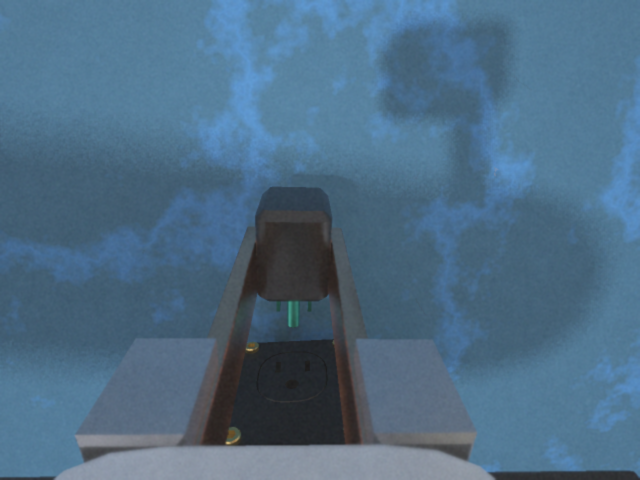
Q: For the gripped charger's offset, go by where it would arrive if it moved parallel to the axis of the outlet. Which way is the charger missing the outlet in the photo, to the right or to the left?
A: It's missing it to the right.
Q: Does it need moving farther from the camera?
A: No.
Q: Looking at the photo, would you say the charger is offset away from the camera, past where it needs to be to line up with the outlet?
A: Yes
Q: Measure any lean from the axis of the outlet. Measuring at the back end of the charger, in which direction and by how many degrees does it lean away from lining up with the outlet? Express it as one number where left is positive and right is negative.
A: -3°
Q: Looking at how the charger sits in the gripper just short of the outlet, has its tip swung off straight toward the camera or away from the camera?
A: Its tip has swung 7° away from the camera.
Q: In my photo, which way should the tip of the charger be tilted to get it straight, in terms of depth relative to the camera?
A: Toward the camera
